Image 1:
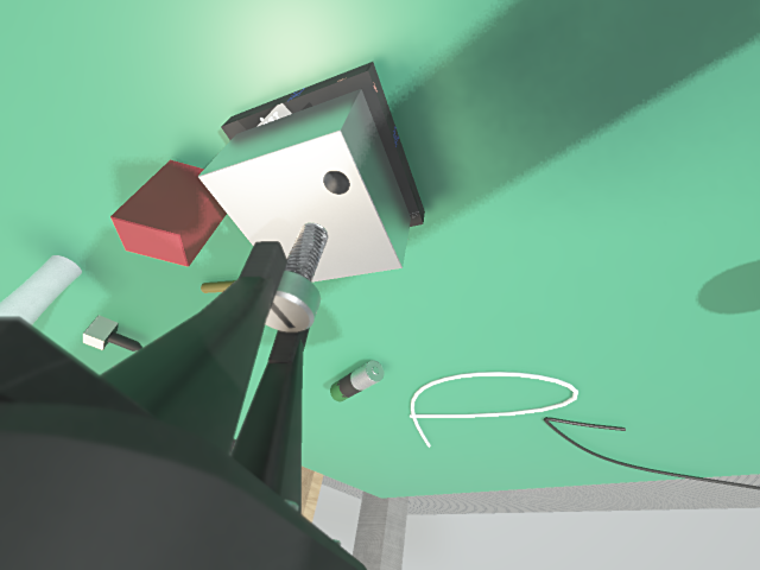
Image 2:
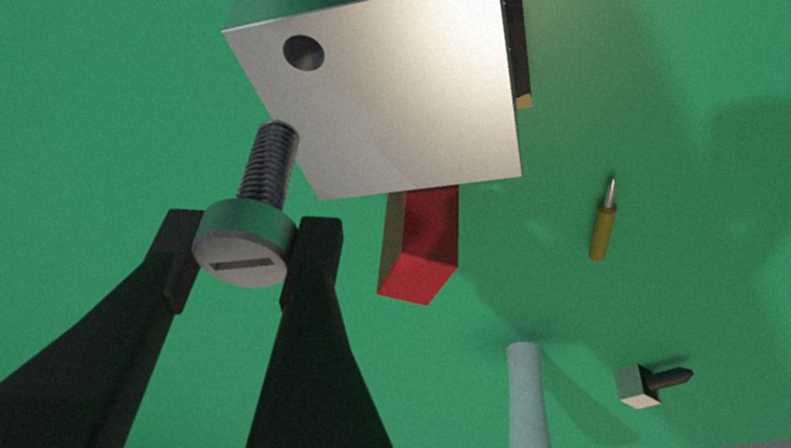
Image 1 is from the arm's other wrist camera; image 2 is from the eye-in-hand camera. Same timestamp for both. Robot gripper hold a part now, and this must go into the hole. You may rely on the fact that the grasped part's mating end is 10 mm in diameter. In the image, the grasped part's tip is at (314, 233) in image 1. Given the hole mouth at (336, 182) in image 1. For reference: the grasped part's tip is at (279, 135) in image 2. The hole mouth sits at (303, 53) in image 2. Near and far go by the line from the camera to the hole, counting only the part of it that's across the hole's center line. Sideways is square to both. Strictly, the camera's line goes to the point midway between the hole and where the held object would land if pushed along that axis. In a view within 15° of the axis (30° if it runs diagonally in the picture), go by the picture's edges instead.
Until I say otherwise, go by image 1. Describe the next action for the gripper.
It's lined up and straight, so slide it straight in.
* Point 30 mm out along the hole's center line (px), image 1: (315, 230)
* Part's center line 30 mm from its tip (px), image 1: (286, 299)
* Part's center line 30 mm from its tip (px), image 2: (248, 240)
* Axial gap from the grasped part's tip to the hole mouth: 31.4 mm
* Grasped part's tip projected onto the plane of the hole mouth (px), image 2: (304, 53)
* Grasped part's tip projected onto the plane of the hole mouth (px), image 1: (336, 183)
